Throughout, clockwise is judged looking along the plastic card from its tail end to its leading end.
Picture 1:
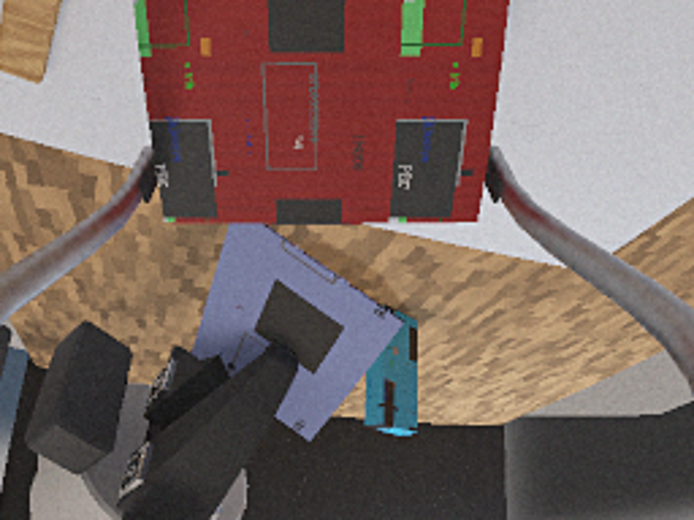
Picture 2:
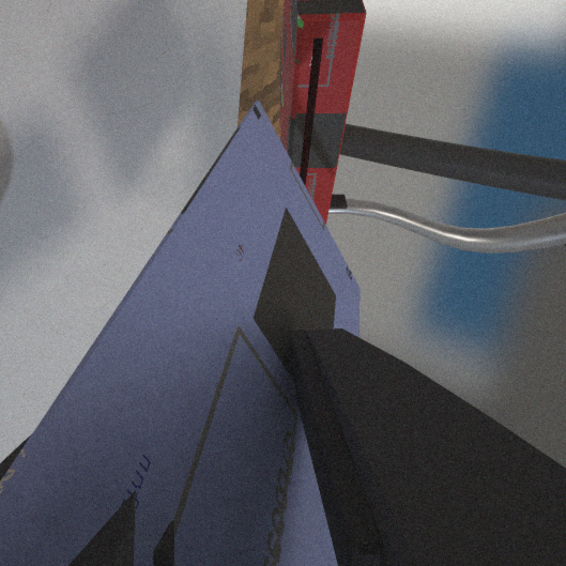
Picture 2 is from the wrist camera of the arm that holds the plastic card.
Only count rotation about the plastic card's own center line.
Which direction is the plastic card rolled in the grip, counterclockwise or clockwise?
counterclockwise
